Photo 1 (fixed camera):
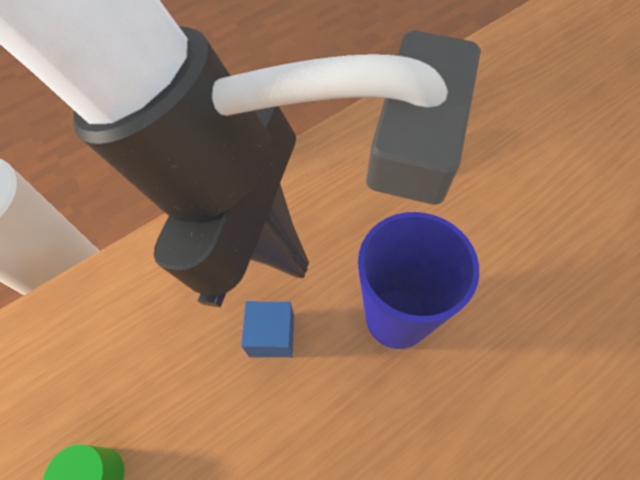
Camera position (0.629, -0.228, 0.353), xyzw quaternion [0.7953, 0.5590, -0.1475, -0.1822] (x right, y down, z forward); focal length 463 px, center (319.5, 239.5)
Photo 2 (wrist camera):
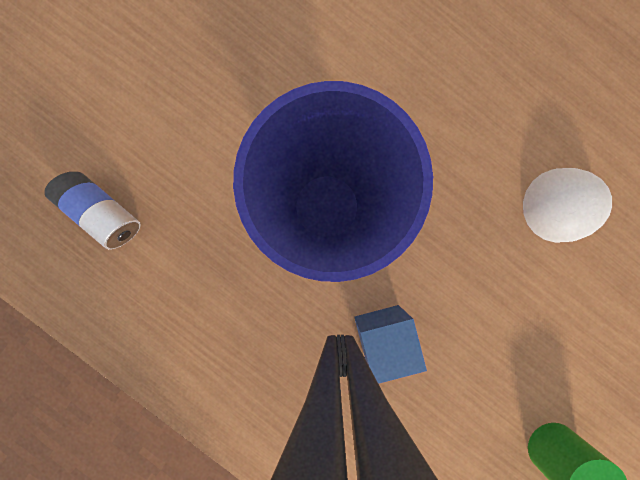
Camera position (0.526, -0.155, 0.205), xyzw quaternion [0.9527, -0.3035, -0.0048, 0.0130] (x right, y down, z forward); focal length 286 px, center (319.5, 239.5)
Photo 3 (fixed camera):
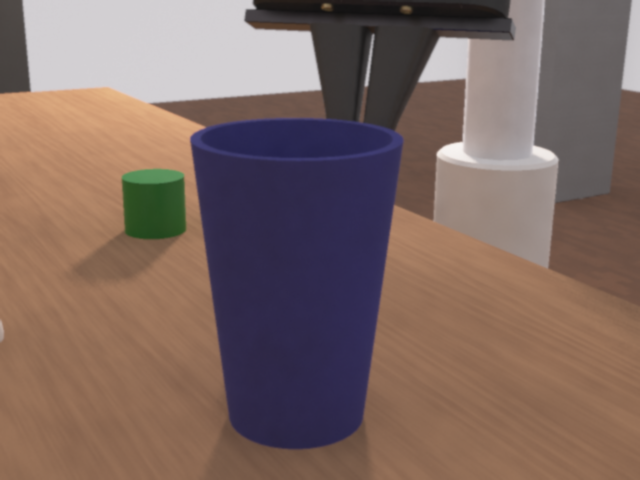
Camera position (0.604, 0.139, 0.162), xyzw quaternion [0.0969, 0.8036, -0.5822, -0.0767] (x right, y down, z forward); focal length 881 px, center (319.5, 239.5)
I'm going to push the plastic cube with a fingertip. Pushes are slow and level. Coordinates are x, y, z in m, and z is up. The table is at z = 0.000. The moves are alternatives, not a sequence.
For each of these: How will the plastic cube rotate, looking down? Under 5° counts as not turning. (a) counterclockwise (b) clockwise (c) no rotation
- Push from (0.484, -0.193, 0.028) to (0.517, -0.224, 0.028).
b
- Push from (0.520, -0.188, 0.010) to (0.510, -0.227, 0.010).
a
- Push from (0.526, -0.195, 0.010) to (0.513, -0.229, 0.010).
a
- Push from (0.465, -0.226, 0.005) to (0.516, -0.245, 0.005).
a
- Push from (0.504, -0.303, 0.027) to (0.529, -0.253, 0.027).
a
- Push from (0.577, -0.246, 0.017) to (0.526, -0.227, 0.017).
a
